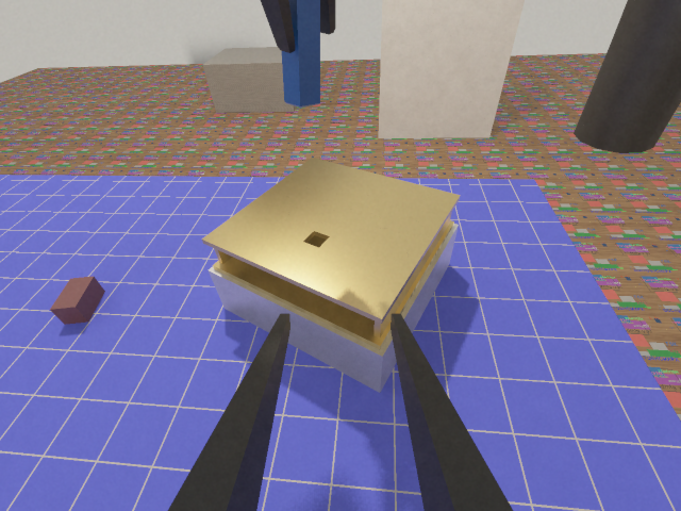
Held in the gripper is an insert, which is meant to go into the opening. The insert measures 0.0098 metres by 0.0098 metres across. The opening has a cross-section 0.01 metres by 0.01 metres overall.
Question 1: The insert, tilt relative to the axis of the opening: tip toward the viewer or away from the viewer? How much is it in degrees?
6.5 deg toward
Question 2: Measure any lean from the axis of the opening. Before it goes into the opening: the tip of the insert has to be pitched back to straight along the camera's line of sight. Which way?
Away from the lens
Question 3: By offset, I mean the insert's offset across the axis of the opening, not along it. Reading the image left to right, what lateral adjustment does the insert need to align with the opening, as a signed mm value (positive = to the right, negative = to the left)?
-0.9 mm
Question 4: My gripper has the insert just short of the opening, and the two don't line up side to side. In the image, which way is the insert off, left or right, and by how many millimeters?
Right, 0.9 mm
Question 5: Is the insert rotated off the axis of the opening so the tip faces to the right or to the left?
Left
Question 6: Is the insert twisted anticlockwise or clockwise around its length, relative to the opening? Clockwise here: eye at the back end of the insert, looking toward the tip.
Clockwise
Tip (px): (302, 104)
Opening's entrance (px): (316, 239)
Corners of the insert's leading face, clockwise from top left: (286, 103), (304, 100), (318, 104), (300, 107)
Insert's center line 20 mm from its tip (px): (300, 43)
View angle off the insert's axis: 78.0 deg
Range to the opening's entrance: 17.9 cm
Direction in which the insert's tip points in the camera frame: [-0.03, 0.81, 0.58]
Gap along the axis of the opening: 67.6 mm
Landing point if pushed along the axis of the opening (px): (318, 238)
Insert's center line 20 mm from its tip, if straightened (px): (295, 44)
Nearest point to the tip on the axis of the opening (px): (300, 104)
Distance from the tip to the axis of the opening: 0.9 mm
